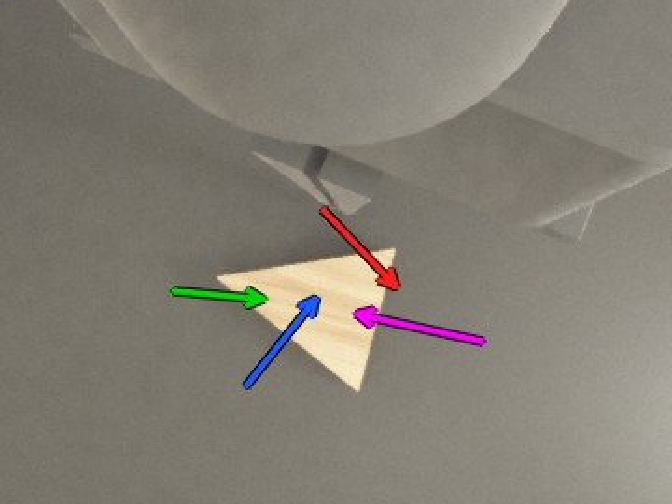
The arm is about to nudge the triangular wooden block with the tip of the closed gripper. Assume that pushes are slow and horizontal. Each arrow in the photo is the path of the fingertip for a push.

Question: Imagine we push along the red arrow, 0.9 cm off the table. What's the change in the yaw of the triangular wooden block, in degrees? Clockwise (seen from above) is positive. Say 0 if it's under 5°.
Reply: 27
